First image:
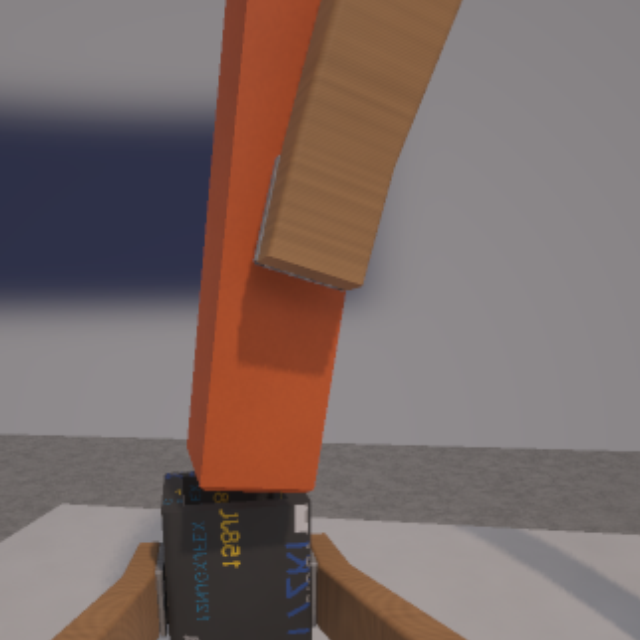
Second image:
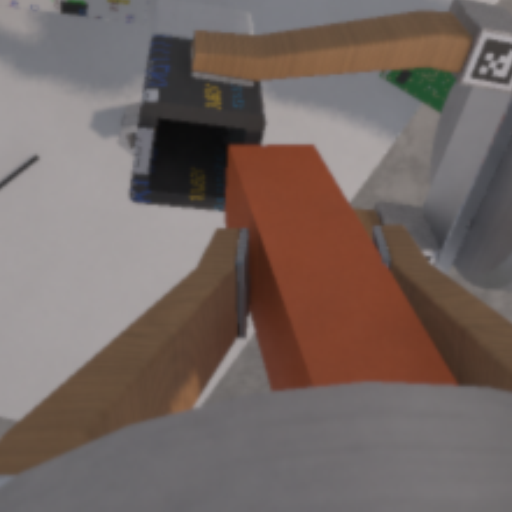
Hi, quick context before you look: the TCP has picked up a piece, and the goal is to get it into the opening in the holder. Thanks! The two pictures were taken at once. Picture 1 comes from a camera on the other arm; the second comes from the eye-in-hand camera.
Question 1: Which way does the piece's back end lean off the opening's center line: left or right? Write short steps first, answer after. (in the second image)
Tip at (267, 180)
50 mm back along its center line: (323, 311)
If it were straight, that would be at (288, 338)
The difference has a component of 35.0 px right
At about 5.44 px/mm, that's 35.0 / 5.44 = 6.4 mm
Its back end leans asin(6.4 / 50) = 7° that way, so its tip points left
So: Right
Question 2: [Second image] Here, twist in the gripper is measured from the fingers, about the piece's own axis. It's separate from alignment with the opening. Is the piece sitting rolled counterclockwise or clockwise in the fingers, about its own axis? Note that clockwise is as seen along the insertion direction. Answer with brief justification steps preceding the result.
Across its tip, its midline runs from (230, 182) to (303, 179)
Square in the fingers, that would run from (230, 185) to (304, 176)
So it's rolled about 6° clockwise
So: Clockwise
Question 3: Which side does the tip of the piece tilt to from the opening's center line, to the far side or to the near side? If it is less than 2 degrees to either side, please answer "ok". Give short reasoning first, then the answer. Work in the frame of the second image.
Tip at (267, 180)
50 mm back along its center line: (323, 311)
If it were straight, that would be at (288, 338)
The difference has a component of 20.9 px to the near side
At about 3.87 px/mm, that's 20.9 / 3.87 = 5.4 mm
Its back end leans asin(5.4 / 50) = 6° that way, so its tip points to the far side
So: Far side
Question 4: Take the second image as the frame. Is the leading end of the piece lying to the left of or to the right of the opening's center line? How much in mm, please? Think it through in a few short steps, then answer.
Tip at (267, 180), opening at (196, 160)
Gap along the axis ≈ 7.8 mm
Pushed straight in, it lands at (265, 162)
Its miss has a component of 68.6 px right
Scale that way ≈ 4.01 px/mm
Offset = 68.6 / 4.01 = 17.1 mm
So: Right, 17.1 mm
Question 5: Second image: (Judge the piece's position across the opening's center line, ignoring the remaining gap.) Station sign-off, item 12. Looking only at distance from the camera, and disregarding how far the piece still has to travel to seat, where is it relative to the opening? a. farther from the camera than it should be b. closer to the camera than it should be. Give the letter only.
a
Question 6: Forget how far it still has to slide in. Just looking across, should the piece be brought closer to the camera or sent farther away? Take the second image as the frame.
closer
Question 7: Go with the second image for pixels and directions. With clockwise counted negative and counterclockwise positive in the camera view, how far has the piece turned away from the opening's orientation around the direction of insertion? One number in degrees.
+6°
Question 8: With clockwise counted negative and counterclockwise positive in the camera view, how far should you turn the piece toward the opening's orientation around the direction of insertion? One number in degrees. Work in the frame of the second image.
-6°
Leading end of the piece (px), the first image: (245, 472)
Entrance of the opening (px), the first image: (231, 486)
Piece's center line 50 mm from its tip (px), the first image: (279, 192)
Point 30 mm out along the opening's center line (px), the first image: (226, 350)
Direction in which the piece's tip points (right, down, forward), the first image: [-0.11, 0.94, 0.31]
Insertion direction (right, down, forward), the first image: [0.03, 0.97, 0.23]
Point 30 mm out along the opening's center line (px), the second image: (195, 238)
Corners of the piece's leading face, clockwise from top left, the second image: (232, 147), (307, 146), (300, 211), (228, 215)
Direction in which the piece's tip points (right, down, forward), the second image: [-0.27, -0.40, 0.88]
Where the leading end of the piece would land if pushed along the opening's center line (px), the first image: (246, 511)
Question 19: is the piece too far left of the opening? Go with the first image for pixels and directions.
no
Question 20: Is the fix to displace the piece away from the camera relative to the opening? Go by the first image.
Yes
